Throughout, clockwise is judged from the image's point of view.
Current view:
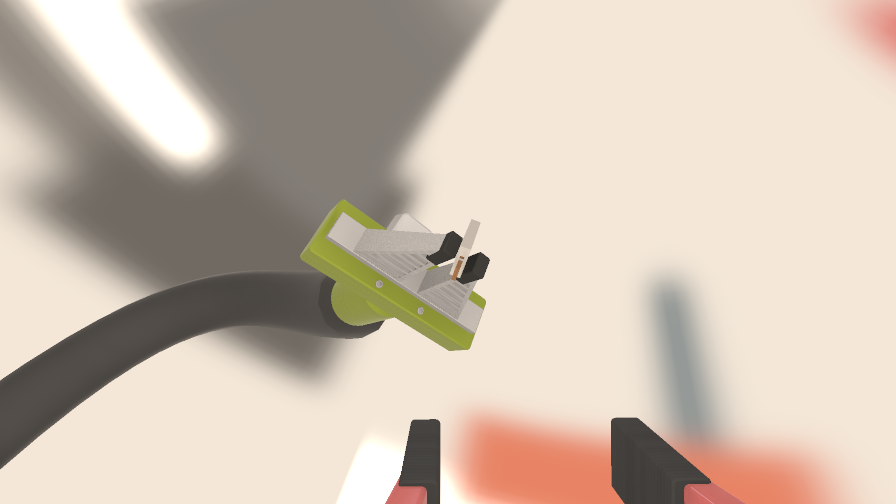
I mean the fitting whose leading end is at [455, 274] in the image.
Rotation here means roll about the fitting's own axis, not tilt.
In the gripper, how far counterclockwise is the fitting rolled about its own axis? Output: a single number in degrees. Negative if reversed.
+24
